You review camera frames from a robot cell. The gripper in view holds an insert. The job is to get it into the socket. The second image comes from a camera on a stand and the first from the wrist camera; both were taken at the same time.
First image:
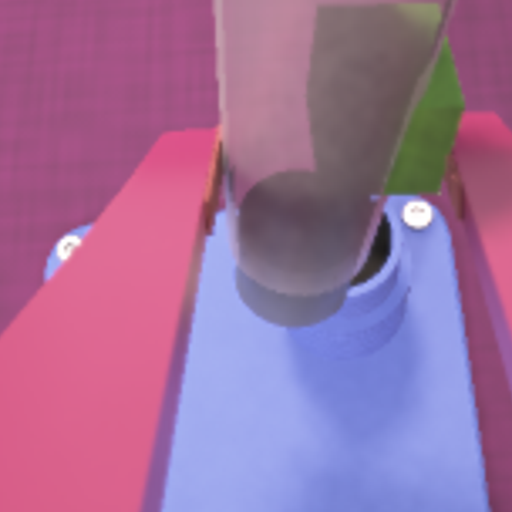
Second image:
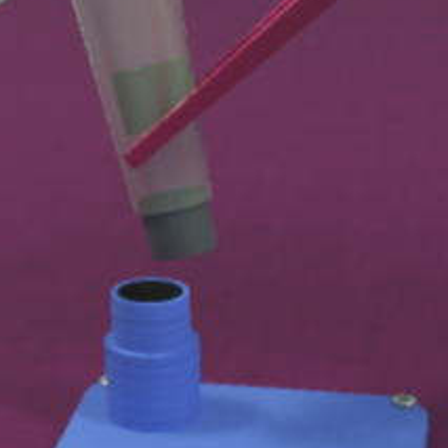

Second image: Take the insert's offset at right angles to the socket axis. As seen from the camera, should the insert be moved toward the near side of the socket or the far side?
far

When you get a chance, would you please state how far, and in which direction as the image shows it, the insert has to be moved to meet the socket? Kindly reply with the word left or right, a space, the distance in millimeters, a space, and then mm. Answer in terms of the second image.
left 8 mm

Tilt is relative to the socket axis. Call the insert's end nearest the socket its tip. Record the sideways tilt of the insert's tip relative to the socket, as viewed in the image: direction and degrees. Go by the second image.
Right, 11°

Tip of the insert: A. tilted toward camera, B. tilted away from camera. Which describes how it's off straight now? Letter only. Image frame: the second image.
A
